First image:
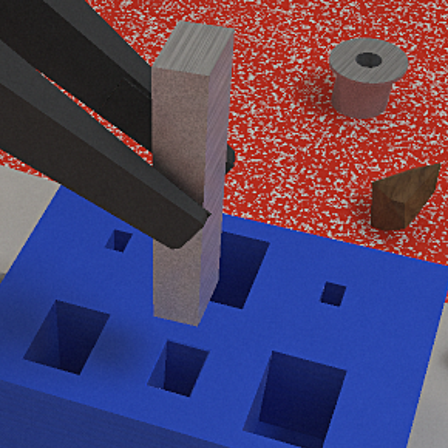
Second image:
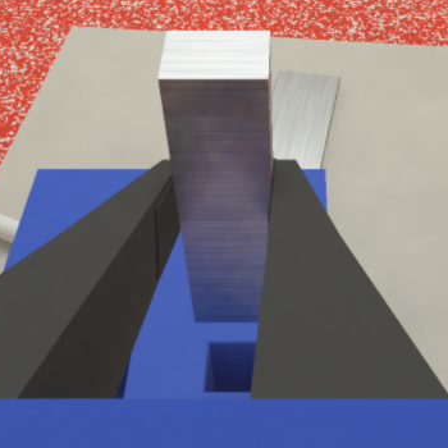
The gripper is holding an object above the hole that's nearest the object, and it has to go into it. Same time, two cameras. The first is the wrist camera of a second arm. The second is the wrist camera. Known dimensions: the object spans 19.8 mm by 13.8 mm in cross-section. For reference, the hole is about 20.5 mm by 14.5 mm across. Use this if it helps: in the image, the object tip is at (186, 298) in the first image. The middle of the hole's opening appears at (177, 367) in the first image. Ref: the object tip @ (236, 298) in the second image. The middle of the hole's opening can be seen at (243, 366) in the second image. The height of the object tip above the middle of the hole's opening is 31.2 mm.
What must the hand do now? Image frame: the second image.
Swing the object's upper end 2.4° to the far side, pivoting on its tip. Move the object 0.6 mm right and 0.6 mm to the near side. Then push it straight in.
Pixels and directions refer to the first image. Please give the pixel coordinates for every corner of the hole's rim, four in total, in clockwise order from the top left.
(167, 339), (208, 350), (189, 396), (146, 384)
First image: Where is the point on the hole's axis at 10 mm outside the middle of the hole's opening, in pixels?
(179, 346)
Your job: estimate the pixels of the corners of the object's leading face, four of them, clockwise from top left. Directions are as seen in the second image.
(199, 274), (275, 274), (275, 322), (194, 322)
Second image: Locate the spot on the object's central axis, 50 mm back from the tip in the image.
(225, 167)
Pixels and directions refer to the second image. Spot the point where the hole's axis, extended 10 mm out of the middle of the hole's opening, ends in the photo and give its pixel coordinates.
(242, 346)
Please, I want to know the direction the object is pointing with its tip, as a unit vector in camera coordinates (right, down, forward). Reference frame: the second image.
[0.00, 0.75, 0.66]
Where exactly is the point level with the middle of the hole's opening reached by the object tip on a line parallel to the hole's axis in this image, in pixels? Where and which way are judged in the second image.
(241, 364)
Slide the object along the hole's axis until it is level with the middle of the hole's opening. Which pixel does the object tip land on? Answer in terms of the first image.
(180, 366)
